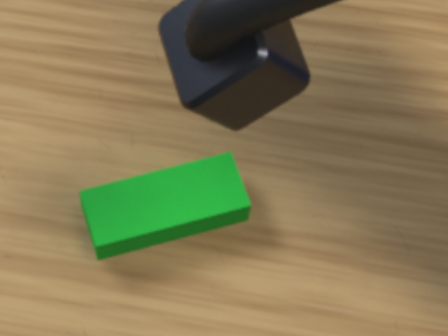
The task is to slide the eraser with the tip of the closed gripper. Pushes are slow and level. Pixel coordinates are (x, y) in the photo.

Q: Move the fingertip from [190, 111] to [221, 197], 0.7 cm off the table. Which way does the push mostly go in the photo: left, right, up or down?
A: down

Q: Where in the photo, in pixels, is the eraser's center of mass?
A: [164, 205]

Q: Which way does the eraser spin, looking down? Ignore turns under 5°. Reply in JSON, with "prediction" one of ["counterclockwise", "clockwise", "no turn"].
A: {"prediction": "clockwise"}
